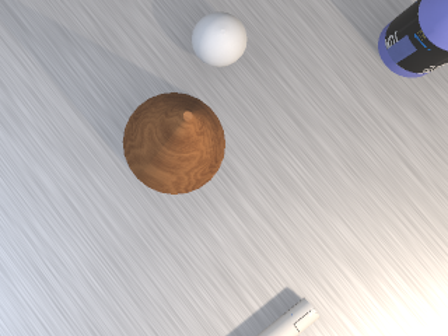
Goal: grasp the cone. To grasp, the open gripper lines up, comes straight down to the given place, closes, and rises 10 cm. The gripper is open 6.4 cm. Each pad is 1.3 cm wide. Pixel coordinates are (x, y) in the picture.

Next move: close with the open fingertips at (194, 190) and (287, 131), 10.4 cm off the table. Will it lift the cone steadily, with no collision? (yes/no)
no
